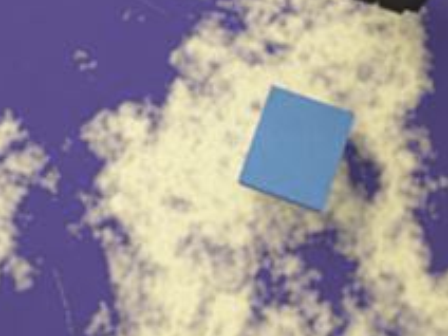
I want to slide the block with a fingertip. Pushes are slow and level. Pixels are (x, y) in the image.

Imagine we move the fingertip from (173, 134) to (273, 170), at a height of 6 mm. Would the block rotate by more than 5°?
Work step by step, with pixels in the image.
In the image, it goes mostly right.
The center of mass is at (295, 149).
The push's line passes below the center of mass.
Pushing right, below the center of mass, turns it counterclockwise.
Answer: Yes.
